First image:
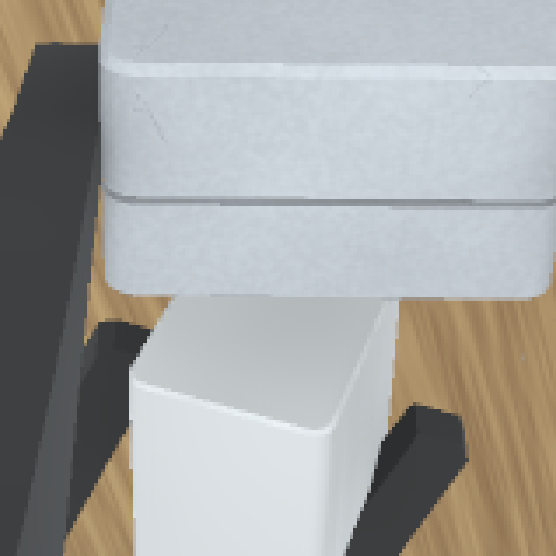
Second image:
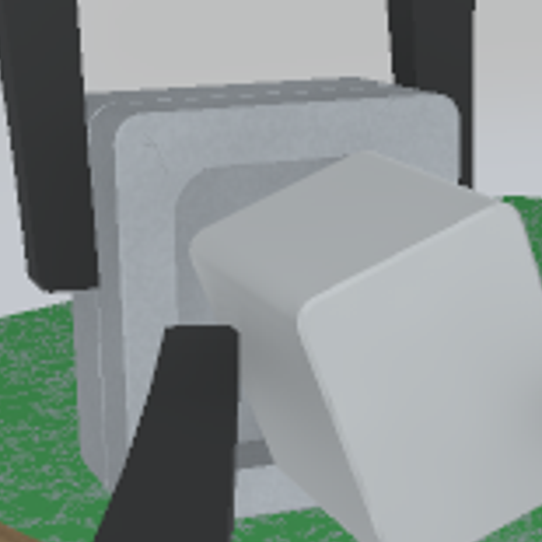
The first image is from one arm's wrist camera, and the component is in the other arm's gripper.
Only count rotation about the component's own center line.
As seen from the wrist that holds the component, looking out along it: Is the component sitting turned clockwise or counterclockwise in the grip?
Counterclockwise
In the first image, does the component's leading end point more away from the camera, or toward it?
Toward
